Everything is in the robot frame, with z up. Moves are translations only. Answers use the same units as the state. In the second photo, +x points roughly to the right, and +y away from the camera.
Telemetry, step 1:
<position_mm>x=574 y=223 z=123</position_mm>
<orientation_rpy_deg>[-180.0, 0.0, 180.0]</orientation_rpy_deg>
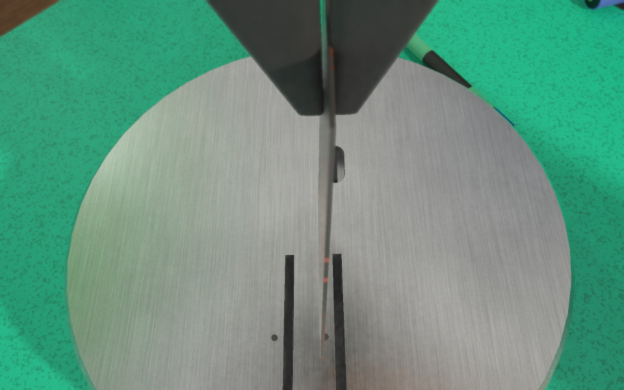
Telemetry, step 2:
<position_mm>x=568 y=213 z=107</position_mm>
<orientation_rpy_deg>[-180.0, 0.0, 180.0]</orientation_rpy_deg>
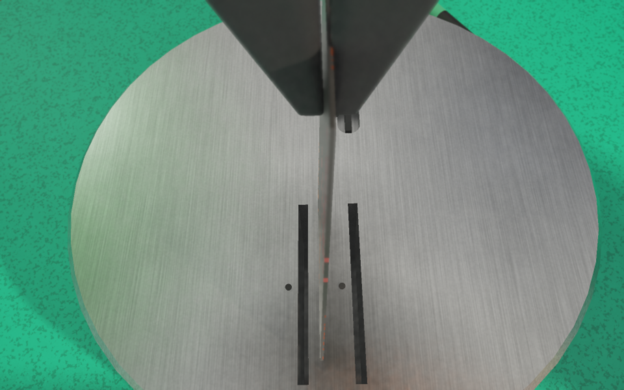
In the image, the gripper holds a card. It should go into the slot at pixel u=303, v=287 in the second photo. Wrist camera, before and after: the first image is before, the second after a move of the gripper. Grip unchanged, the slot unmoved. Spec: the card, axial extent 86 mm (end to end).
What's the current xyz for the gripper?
x=568 y=213 z=107

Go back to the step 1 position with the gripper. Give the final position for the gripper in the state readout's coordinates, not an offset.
x=574 y=223 z=123

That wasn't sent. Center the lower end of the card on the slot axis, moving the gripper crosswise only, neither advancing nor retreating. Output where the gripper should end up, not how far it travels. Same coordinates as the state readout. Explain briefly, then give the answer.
Now at x=568 y=213 z=107
Move by x=-5 y=-3 z=0
x: 568 - 5 = 563
y: 213 - 3 = 210
z: 107 + 0 = 107
=> x=563 y=210 z=107
